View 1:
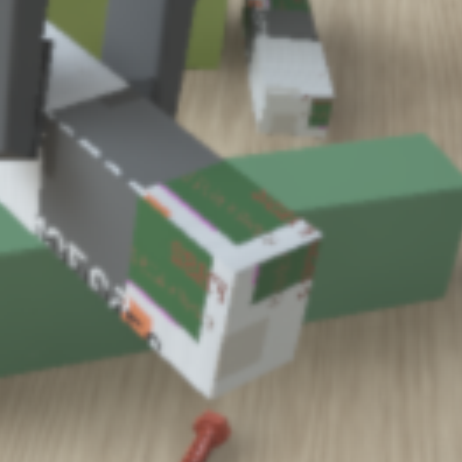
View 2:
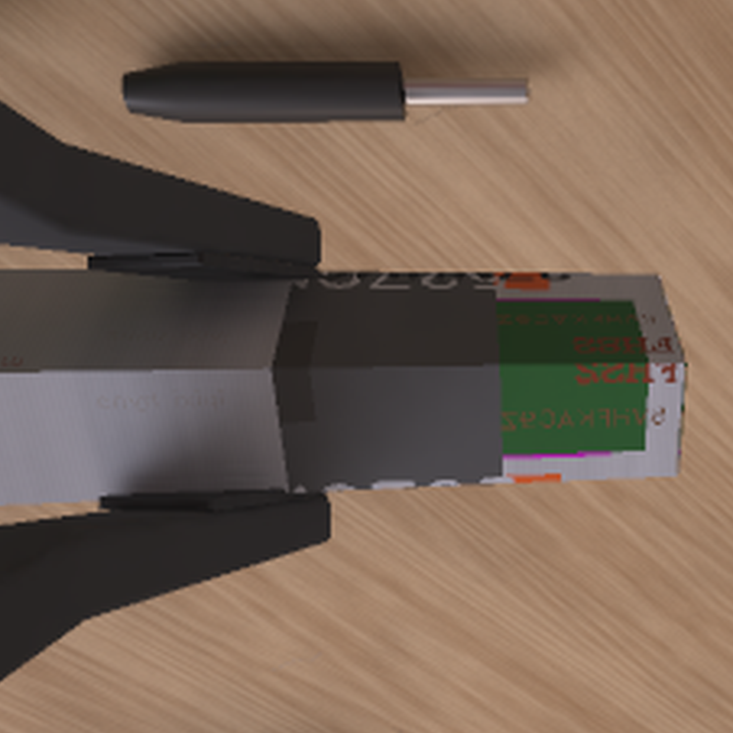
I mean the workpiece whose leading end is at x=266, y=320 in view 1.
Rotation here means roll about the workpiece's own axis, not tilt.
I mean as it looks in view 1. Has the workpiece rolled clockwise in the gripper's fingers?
no
